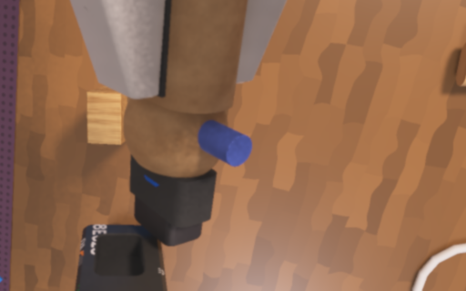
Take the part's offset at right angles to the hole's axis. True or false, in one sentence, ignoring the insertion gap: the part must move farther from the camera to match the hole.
False, it must not move farther from the camera.

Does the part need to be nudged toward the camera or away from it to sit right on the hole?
Toward it

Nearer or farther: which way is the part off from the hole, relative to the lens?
Farther

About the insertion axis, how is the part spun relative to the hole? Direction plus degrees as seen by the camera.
CCW 30°

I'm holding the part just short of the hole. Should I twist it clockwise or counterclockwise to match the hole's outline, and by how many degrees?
Clockwise, 30 degrees.

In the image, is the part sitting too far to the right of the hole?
Yes

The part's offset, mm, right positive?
11.4 mm

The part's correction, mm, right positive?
-11.4 mm
